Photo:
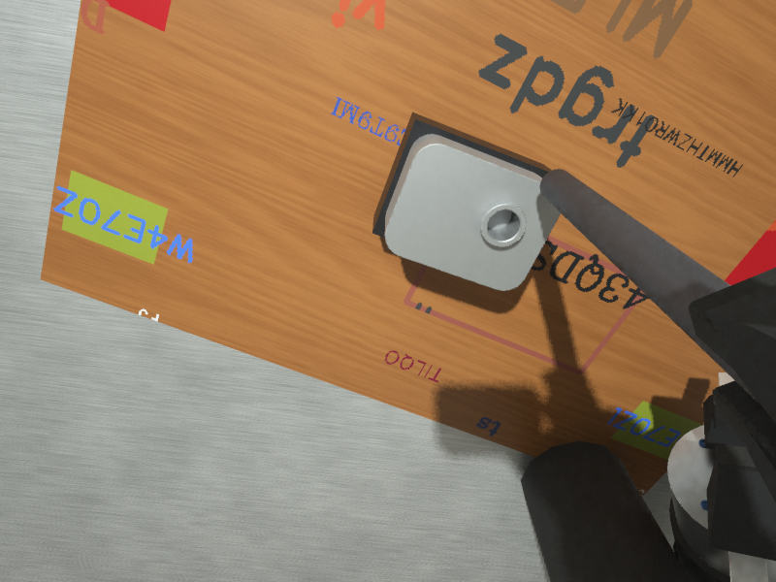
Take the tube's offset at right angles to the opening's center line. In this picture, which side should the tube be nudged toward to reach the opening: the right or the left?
It should be nudged toward the left.

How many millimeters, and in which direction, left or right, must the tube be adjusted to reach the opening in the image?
17 mm, left

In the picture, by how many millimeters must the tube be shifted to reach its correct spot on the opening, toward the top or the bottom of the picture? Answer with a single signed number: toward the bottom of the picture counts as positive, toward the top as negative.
+21 mm
